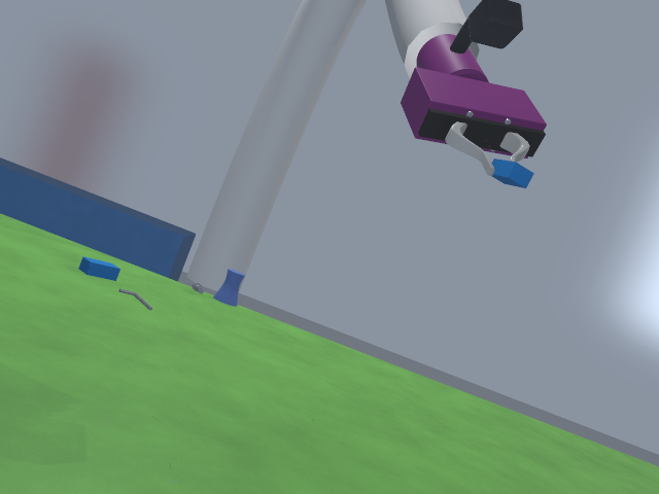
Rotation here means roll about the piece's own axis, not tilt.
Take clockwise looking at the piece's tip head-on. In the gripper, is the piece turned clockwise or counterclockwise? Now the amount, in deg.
clockwise, 19 degrees
